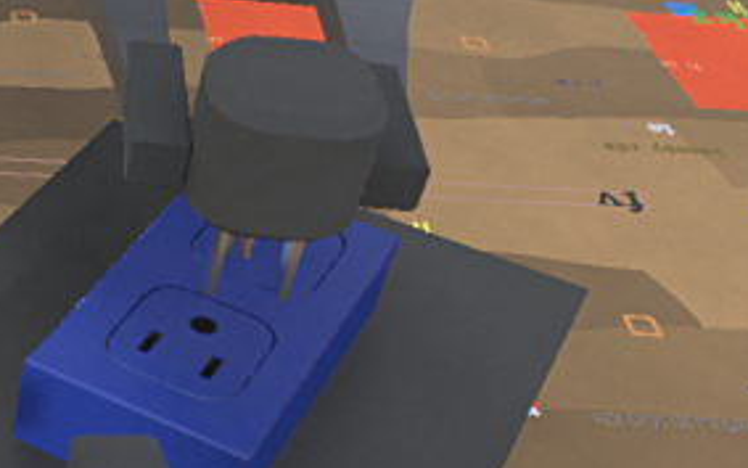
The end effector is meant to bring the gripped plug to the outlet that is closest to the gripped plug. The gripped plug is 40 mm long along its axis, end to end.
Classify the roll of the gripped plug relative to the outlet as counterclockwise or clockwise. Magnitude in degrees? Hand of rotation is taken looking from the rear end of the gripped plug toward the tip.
Counterclockwise, 27.2 deg

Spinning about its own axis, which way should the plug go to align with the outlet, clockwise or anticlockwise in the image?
It should go clockwise.
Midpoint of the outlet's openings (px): (191, 340)
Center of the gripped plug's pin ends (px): (240, 273)
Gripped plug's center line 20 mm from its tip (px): (267, 179)

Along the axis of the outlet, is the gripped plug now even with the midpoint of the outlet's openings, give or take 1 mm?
No
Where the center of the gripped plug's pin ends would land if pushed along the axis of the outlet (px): (220, 343)
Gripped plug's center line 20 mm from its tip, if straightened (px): (267, 179)
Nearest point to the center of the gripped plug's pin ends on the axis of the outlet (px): (210, 270)
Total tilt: 0.3 deg
